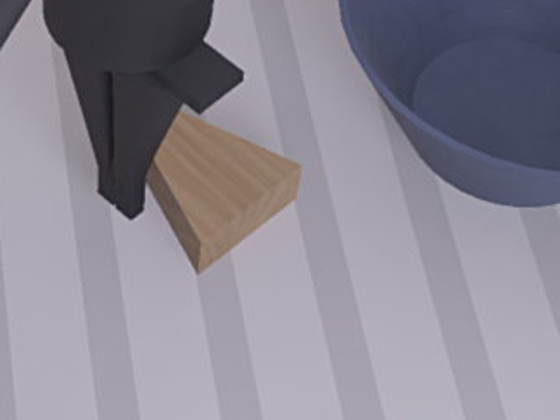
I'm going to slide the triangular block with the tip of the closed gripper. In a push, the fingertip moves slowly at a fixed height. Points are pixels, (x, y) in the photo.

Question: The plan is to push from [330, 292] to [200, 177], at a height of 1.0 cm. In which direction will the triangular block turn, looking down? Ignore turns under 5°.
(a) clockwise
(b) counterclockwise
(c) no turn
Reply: c
